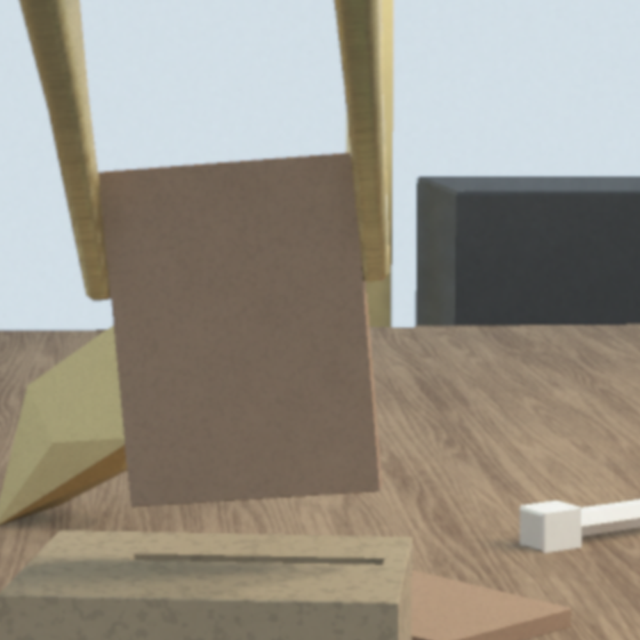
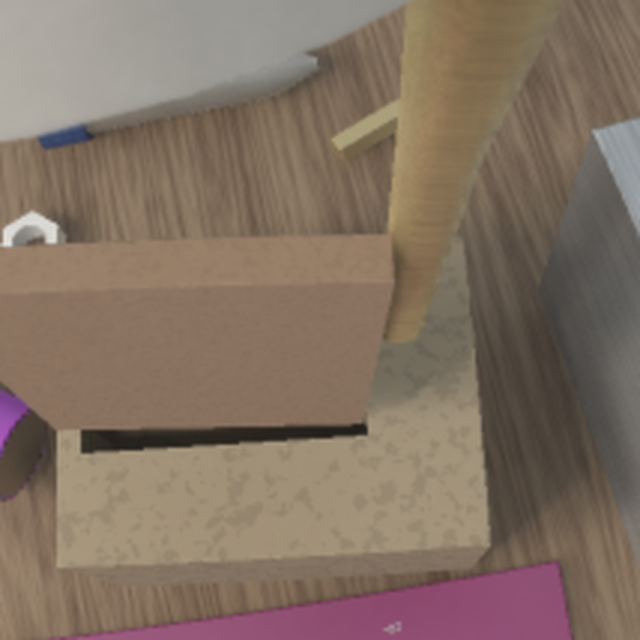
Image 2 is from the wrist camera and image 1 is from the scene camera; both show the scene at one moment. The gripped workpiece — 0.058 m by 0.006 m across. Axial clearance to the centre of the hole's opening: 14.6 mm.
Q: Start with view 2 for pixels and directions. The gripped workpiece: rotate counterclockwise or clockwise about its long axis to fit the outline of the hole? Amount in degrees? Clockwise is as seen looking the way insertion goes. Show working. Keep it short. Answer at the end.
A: Across its leading end, its midline runs from (56, 415) to (362, 408)
Matched to the hole, that would run from (56, 419) to (362, 404)
So it's rolled about 1° clockwise
=> counterclockwise, 1°
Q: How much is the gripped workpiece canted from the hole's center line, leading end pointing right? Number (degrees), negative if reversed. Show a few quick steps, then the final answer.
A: Leading end at (207, 412)
50 mm back along its center line: (173, 333)
If it were straight, that would be at (143, 331)
The difference has a component of 29.8 px right
At about 6.87 px/mm, that's 29.8 / 6.87 = 4.3 mm
Its upper end leans asin(4.3 / 50) = 5° that way, so its leading end points left
=> -5
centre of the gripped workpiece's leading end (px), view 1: (256, 497)
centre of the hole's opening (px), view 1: (257, 559)
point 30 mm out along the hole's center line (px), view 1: (257, 431)
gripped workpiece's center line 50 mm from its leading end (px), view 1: (237, 282)
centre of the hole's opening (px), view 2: (220, 428)
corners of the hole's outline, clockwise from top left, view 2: (80, 421), (365, 401), (367, 435), (80, 453)
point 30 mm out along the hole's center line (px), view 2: (190, 391)
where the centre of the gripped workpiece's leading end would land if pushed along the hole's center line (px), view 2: (220, 428)
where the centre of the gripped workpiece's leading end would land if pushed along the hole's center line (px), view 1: (256, 559)
